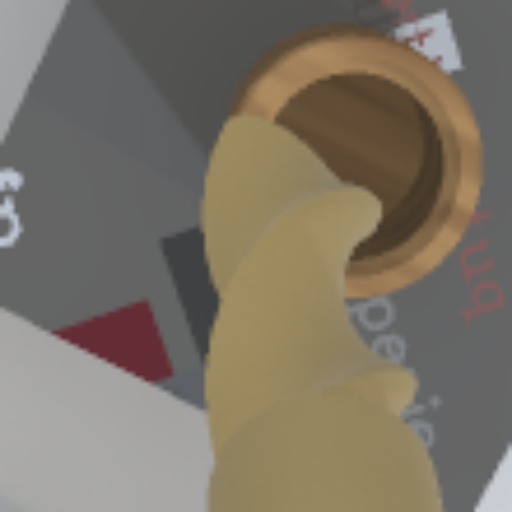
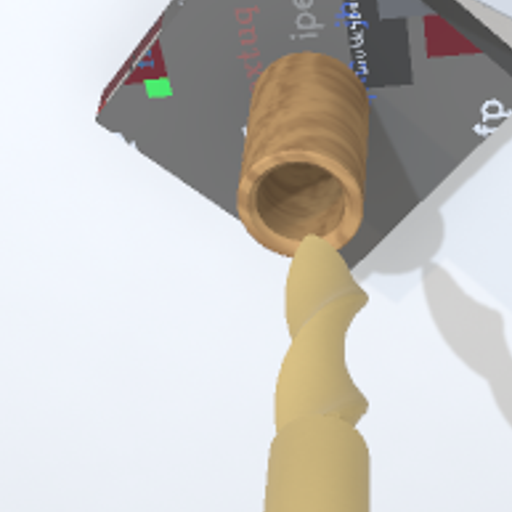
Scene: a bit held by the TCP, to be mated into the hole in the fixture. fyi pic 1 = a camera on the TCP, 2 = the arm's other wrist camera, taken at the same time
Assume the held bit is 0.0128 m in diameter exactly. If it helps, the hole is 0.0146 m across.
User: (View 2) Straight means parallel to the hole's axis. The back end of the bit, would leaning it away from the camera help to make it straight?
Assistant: Yes
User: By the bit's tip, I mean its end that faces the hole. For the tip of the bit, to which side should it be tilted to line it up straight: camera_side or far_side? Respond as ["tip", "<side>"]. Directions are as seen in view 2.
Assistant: ["tip", "camera_side"]
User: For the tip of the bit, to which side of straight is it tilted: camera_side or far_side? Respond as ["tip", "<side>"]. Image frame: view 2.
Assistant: ["tip", "far_side"]
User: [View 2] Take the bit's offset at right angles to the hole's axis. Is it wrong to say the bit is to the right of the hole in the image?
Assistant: No
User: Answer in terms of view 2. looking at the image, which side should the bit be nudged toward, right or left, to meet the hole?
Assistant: left
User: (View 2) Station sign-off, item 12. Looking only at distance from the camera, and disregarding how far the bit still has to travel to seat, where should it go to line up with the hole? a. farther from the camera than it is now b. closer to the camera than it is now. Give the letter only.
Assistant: b
